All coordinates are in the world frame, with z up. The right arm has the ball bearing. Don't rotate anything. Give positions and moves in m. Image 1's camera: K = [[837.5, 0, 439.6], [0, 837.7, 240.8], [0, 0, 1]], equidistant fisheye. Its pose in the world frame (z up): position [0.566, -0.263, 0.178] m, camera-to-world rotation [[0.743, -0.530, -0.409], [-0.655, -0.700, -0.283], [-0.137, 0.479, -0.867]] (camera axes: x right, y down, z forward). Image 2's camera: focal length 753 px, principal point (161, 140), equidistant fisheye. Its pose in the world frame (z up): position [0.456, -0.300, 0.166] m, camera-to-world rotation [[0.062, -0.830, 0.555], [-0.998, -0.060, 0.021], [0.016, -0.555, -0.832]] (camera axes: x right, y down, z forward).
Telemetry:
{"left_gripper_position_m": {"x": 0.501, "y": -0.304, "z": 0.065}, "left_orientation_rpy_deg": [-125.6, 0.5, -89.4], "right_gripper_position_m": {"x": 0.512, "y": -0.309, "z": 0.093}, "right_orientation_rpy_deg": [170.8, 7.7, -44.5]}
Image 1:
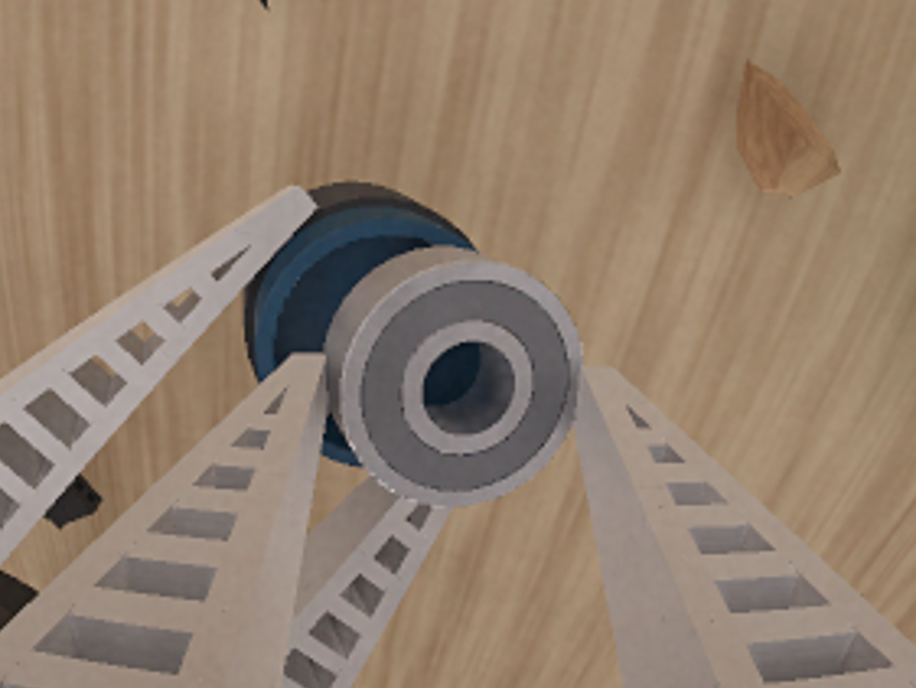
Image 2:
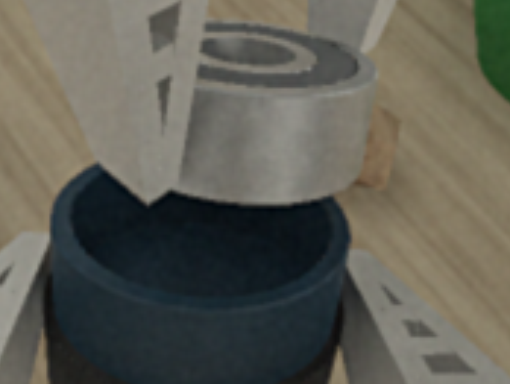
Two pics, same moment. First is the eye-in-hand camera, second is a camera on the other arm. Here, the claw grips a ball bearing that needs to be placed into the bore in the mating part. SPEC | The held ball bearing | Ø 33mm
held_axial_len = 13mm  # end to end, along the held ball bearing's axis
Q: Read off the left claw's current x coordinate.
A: 0.501 m
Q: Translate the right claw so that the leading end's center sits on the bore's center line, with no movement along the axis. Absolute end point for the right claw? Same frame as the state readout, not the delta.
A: {"x": 0.508, "y": -0.305, "z": 0.095}
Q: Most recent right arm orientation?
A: [170.8, 7.7, -44.5]
